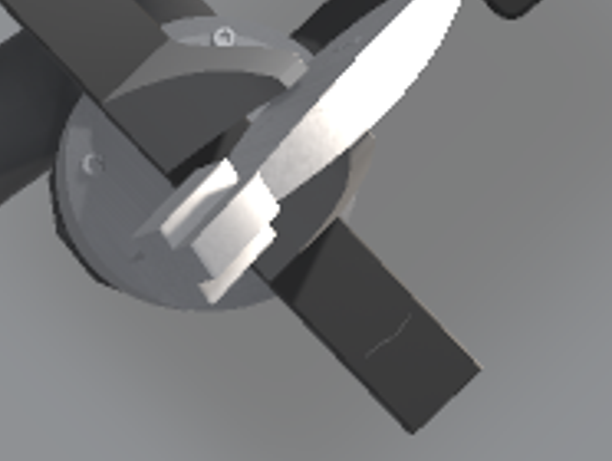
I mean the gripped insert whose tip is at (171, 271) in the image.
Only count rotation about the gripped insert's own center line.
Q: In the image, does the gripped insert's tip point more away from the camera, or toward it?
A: toward
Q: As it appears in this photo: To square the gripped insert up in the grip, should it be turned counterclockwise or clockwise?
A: counterclockwise
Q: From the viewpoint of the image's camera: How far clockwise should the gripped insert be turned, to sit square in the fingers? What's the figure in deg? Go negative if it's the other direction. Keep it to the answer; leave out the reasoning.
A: -15
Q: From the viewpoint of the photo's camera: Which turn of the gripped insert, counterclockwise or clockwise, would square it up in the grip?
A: counterclockwise
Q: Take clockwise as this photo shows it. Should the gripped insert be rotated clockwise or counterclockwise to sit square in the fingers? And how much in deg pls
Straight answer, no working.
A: counterclockwise, 15°
